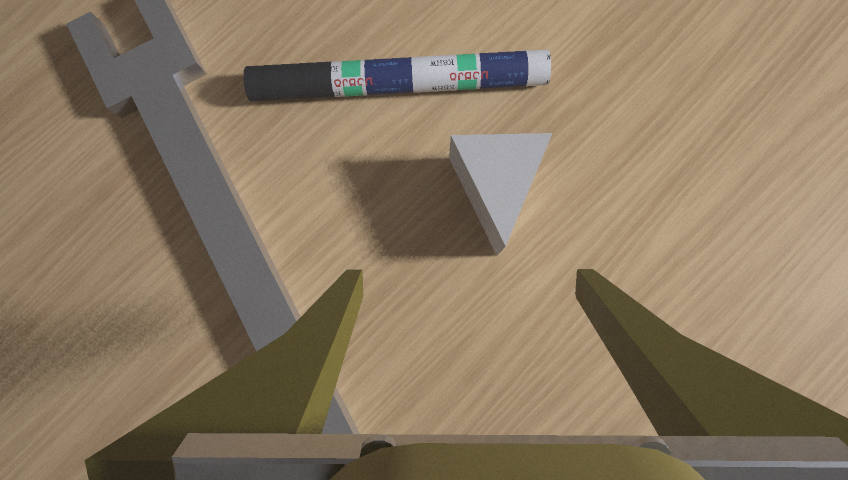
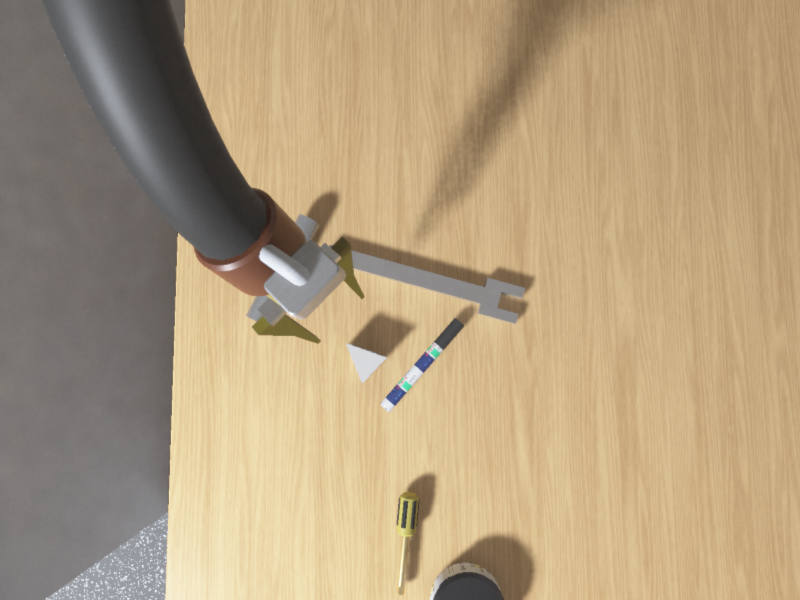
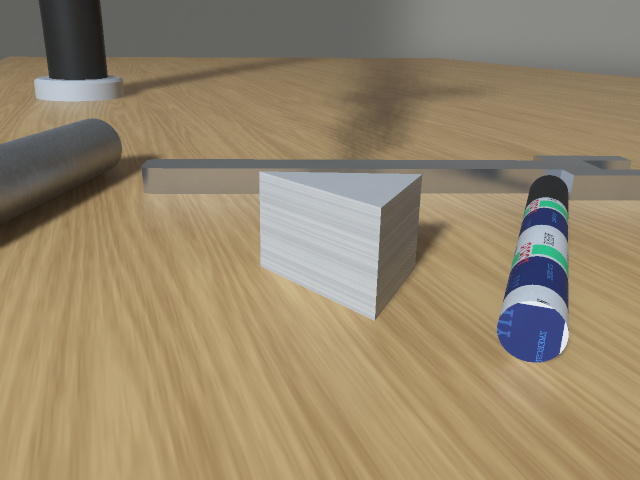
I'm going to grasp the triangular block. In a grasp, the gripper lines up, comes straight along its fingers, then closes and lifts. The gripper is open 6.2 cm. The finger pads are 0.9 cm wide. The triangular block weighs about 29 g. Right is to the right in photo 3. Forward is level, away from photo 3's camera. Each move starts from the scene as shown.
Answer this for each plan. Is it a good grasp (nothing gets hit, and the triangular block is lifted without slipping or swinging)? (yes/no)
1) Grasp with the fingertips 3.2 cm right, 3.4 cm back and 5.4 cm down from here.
no
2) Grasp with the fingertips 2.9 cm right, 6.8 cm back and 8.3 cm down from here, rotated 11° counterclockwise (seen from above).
no
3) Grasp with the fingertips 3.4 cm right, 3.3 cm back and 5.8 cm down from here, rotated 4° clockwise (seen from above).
no
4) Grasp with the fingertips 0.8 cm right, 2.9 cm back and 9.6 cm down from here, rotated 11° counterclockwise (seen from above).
no
